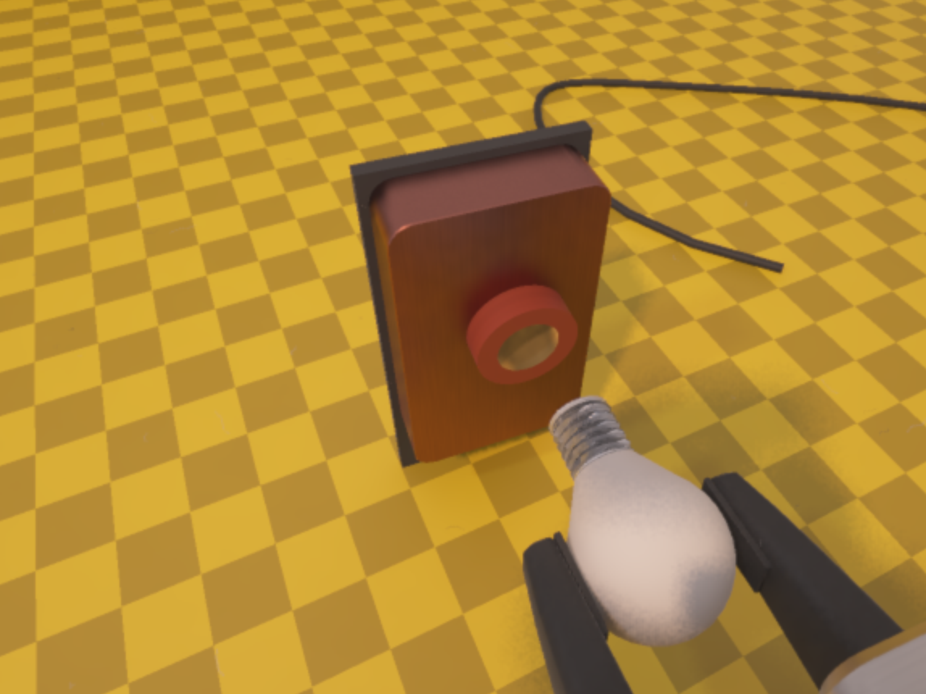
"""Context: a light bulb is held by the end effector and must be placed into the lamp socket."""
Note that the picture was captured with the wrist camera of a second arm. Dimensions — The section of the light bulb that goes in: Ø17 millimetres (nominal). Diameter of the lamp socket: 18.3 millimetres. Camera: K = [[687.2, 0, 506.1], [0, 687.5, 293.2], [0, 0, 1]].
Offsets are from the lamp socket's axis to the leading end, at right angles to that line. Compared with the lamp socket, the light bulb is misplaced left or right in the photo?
Right
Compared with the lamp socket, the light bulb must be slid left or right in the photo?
Left
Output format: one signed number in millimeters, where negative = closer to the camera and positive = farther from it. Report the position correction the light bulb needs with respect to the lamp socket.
-1.3
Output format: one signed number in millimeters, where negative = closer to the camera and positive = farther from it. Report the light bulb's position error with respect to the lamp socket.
1.3
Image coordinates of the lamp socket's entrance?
(528, 347)
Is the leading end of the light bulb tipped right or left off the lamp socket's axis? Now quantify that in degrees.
Right, 1 deg
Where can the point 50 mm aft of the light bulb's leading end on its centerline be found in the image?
(675, 605)
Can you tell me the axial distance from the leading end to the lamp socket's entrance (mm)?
25.2 mm
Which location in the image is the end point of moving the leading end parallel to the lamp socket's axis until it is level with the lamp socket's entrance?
(539, 344)
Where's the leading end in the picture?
(578, 415)
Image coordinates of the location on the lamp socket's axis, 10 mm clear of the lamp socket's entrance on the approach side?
(542, 374)
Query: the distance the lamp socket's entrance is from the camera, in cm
19.2 cm
